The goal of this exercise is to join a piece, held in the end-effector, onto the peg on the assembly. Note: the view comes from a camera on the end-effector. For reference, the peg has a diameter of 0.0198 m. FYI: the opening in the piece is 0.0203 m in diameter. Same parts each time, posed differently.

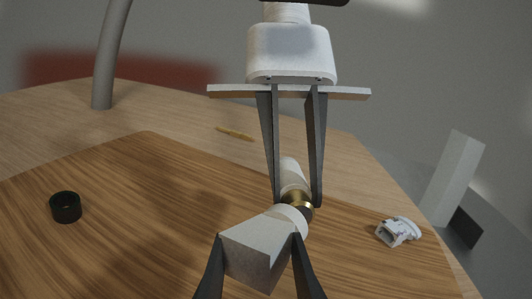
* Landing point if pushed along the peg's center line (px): (285, 217)
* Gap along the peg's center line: 7.3 mm

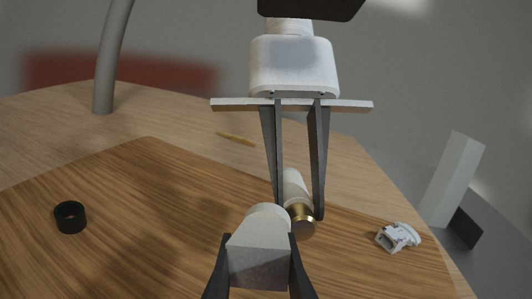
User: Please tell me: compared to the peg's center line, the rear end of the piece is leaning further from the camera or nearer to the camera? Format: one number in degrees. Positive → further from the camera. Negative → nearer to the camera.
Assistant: -2
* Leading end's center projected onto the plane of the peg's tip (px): (267, 218)
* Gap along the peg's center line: 4.0 mm

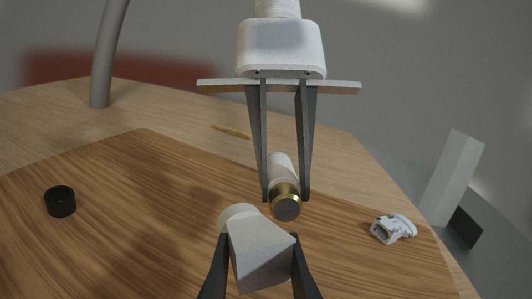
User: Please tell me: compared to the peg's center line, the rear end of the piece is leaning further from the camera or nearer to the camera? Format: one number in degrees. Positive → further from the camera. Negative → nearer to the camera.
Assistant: 1
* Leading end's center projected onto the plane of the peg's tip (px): (239, 216)
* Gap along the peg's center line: 7.1 mm

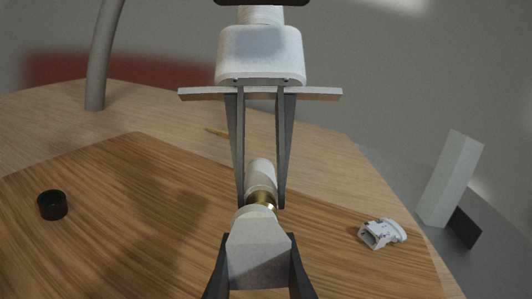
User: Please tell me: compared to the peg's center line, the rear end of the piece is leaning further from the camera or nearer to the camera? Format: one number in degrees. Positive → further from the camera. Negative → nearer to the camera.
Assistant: -5
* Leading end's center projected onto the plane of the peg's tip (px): (254, 218)
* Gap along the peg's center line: 6.7 mm

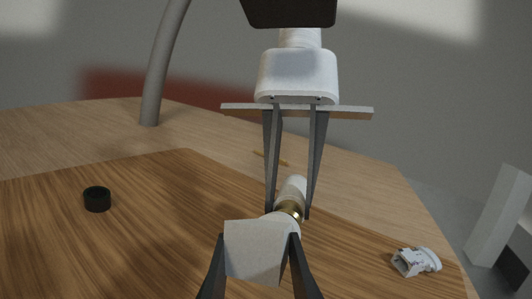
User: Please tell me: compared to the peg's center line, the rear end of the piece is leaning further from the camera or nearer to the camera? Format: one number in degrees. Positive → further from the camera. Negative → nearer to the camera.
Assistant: -12
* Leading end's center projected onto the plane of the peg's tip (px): (281, 224)
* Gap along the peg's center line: 12.8 mm

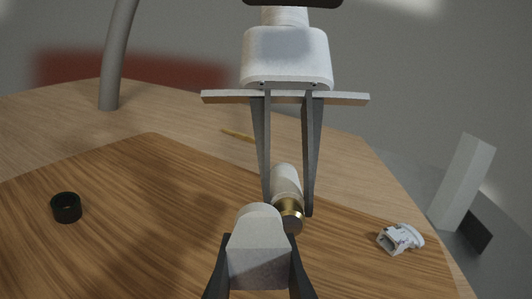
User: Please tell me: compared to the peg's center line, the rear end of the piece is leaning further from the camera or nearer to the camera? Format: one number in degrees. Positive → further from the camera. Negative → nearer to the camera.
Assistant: 0
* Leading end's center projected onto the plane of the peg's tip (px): (258, 221)
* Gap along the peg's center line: 0.8 mm

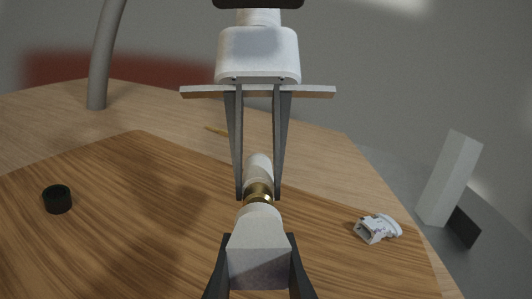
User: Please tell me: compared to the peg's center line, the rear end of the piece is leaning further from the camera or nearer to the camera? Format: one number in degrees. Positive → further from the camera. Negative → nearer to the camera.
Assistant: 0
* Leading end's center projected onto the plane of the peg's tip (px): (258, 208)
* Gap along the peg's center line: 16.4 mm

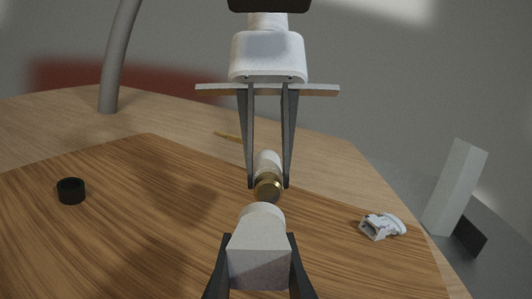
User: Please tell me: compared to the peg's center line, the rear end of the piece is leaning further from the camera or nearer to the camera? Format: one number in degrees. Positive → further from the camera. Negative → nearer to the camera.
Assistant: 4
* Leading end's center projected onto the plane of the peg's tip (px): (261, 200)
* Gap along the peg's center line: 28.9 mm
